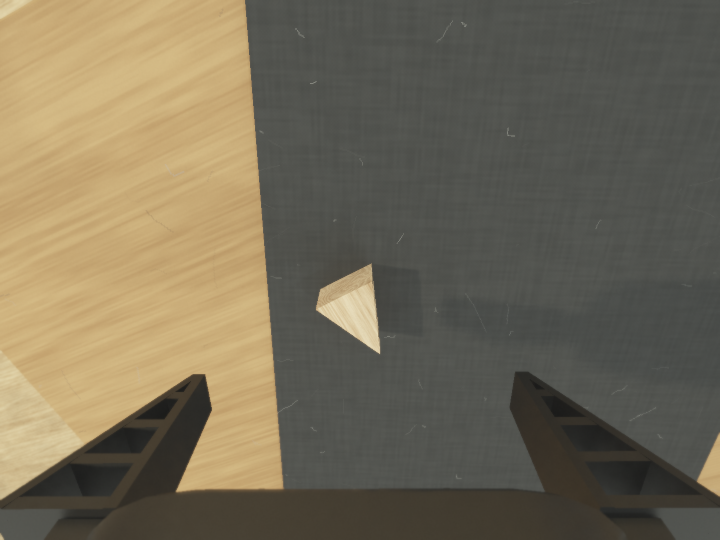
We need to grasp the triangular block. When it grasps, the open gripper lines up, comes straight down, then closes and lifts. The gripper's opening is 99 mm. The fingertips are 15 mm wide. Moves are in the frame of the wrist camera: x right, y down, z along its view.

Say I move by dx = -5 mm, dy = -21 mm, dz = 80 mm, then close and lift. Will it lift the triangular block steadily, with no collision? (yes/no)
yes

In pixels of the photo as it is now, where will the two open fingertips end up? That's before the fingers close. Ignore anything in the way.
(255, 307) and (444, 305)

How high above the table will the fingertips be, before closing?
5 mm

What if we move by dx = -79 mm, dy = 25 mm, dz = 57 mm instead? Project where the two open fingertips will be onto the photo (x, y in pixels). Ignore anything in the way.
(86, 408) and (296, 407)
